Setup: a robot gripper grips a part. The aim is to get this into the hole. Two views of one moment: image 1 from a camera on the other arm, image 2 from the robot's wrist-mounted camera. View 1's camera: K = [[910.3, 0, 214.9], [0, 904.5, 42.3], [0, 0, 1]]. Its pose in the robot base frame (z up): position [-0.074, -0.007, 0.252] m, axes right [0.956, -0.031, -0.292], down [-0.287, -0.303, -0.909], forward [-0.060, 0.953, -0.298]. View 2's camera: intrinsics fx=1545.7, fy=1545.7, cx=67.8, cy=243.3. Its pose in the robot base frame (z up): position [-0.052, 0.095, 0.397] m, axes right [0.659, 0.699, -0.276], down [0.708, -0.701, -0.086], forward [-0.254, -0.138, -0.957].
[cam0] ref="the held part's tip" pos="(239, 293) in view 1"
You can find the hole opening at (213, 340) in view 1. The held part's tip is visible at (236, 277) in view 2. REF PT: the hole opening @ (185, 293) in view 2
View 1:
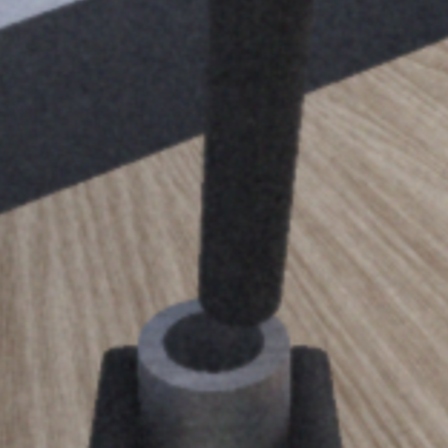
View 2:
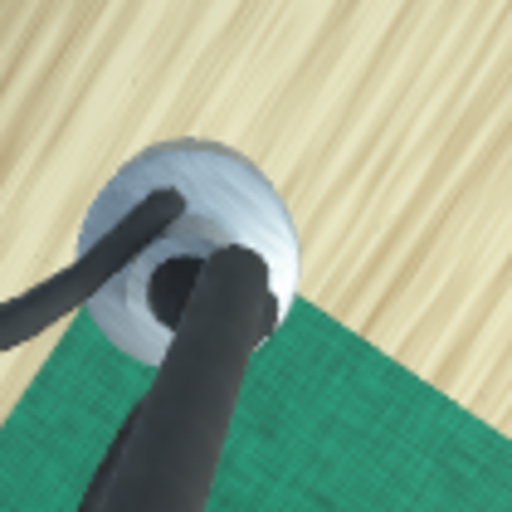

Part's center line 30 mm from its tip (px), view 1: (257, 65)
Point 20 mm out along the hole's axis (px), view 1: (209, 163)
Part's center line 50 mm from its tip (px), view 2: (175, 444)
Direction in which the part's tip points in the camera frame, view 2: [0.22, -0.32, 0.92]
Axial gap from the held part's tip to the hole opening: 1.3 mm
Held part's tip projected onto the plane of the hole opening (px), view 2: (236, 276)
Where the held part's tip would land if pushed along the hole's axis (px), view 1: (239, 303)

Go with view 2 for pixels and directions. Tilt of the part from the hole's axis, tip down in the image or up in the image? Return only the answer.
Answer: Up

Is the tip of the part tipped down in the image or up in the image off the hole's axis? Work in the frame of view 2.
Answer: Up

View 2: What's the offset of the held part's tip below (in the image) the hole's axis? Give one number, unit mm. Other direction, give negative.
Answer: -2.4

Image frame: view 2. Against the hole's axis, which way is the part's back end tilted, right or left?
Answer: Left

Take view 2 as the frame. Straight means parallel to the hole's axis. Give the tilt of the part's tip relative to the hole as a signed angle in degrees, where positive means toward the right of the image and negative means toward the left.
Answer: +8°

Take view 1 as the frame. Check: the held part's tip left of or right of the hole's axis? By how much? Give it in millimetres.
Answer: Right, 2.8 mm

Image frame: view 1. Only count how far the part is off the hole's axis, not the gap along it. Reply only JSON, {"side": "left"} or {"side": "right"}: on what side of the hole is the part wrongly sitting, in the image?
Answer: {"side": "right"}
